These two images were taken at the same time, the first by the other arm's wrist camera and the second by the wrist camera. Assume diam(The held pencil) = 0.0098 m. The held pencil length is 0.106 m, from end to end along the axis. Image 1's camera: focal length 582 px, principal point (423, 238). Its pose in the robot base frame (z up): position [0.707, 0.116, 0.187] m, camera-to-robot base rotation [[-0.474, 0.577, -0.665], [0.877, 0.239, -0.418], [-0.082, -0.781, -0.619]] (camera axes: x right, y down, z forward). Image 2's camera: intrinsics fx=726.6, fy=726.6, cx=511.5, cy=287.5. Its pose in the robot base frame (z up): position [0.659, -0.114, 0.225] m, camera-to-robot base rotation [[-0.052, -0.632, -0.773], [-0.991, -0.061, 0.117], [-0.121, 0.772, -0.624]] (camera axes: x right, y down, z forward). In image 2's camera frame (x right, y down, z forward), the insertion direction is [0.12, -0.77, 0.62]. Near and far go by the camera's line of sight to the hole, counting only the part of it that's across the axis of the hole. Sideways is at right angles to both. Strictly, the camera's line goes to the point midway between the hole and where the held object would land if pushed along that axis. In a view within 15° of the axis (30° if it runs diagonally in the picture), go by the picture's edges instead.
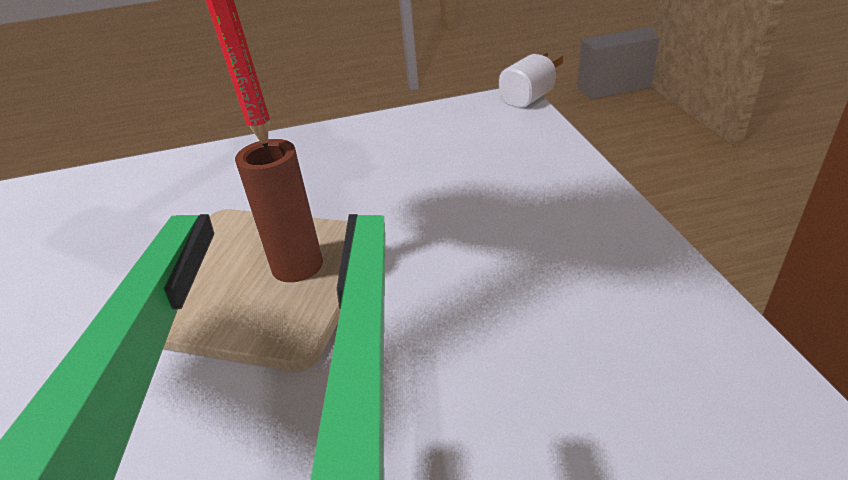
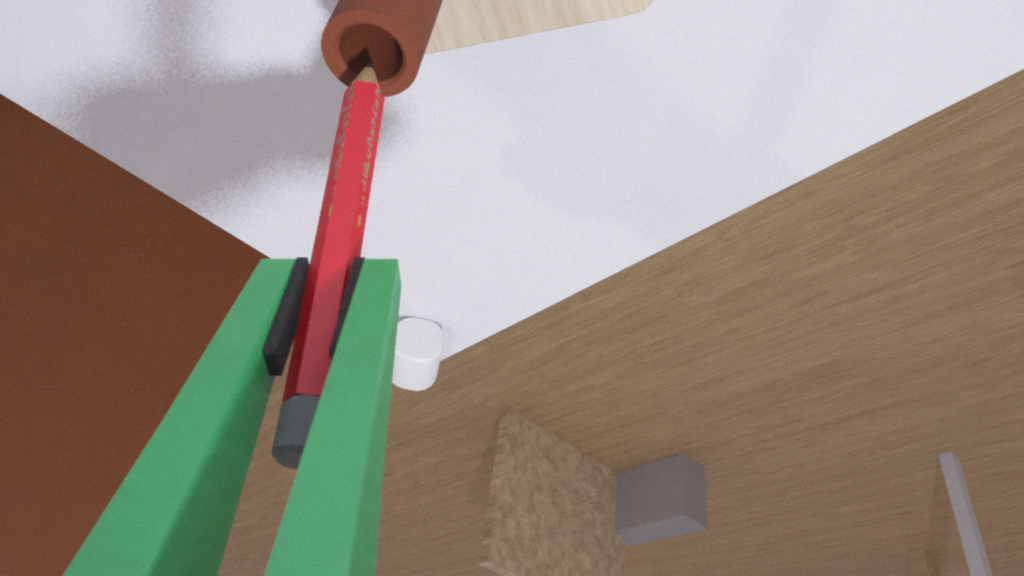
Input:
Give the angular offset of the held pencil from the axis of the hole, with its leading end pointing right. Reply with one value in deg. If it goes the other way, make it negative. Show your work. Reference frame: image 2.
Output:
Leading end at (370, 64)
50 mm back along its center line: (343, 213)
If it were straight, that would be at (312, 201)
The difference has a component of 33.2 px right
At about 4.87 px/mm, that's 33.2 / 4.87 = 6.8 mm
Its rear end leans asin(6.8 / 50) = 8° that way, so its leading end points left
Answer: -8
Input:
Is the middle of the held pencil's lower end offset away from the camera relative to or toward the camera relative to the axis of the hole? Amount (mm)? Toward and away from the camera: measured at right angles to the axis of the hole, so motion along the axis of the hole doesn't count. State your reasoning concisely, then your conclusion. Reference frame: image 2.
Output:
Image 2: leading end at (370, 64), hole at (370, 55)
Image 1: leading end at (266, 148), hole at (265, 153)
Let g be the gap along the axis, d the offset away from image 2's camera, and s the offset to the right in image 2
s ≈ 0.8 mm
In image 2 it looks 1.9 mm out along the axis: 0.61 g + 0.79 d = 1.9
In image 1 it looks 1.7 mm out along the axis: 0.89 g + 0.09 d + 0.45 s = 1.7
Solving: g = 1.4 mm, d = 1.3 mm
Answer: 1.3 mm away
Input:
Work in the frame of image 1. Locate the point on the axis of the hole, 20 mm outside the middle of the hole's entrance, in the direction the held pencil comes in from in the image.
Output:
(252, 109)
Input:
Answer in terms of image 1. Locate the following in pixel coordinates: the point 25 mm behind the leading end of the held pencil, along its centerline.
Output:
(248, 91)
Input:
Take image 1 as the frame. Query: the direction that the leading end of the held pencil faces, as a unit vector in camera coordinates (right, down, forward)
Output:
[0.15, 0.84, 0.52]
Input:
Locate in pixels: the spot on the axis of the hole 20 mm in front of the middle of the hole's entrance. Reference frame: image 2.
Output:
(349, 104)
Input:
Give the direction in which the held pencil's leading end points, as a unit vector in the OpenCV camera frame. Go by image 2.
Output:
[0.00, -0.82, 0.58]
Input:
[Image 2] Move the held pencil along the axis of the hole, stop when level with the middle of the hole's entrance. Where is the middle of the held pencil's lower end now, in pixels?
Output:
(371, 61)
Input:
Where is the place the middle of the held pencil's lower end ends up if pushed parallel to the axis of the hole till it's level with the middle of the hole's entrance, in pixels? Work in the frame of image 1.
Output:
(267, 151)
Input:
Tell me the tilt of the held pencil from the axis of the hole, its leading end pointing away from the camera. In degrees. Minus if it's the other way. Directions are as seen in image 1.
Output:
-8
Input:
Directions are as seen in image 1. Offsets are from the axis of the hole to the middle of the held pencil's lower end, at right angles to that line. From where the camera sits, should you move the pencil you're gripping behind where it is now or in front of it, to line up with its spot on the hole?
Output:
In front
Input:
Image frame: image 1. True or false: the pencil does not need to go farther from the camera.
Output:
True
